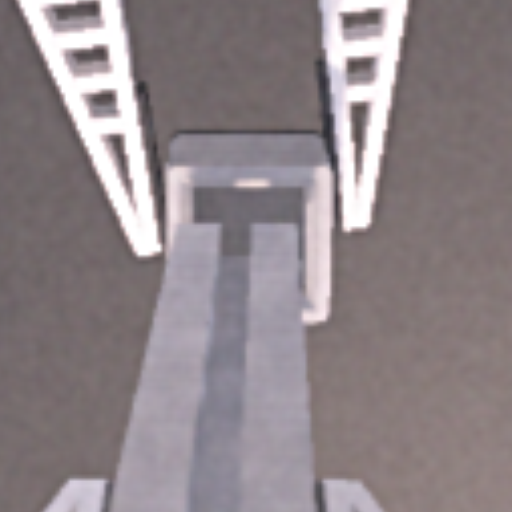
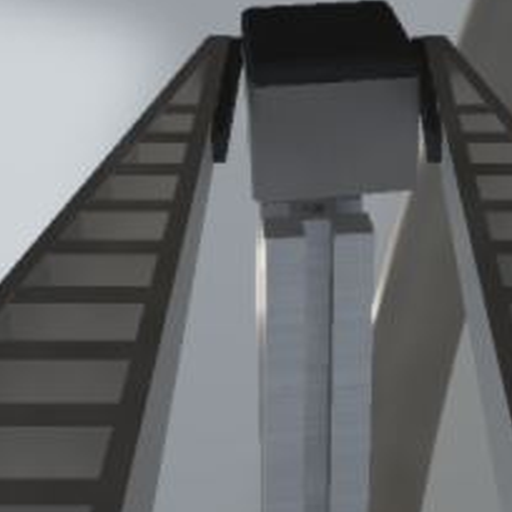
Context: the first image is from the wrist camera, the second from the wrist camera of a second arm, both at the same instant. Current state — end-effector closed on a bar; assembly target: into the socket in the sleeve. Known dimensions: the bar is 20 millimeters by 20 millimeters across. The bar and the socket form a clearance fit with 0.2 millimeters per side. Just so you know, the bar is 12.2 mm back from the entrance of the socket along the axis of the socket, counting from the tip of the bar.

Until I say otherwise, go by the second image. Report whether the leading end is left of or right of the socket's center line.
left
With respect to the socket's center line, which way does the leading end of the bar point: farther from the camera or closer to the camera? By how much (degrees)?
4° farther
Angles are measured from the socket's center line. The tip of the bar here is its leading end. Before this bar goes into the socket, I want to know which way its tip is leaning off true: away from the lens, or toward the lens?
Away from the lens
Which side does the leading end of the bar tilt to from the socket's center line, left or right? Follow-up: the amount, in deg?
2° right
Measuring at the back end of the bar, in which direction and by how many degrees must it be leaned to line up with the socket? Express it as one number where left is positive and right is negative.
-2°
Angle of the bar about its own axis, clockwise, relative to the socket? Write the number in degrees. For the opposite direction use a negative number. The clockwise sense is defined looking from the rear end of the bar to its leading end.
0
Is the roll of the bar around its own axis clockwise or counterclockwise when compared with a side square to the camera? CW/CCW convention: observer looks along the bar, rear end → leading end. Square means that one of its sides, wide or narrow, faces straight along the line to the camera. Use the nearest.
clockwise
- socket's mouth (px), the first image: [249, 245]
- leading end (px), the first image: [236, 281]
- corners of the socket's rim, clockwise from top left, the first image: [190, 189], [308, 189], [305, 300], [191, 299]
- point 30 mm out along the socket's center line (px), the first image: [252, 307]
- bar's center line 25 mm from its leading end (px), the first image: [232, 329]
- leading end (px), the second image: [313, 208]
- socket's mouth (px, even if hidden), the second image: [326, 155]
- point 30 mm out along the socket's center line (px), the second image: [328, 295]
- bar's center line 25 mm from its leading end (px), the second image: [312, 325]
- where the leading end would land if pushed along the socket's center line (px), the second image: [312, 150]
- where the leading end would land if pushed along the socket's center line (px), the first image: [235, 257]
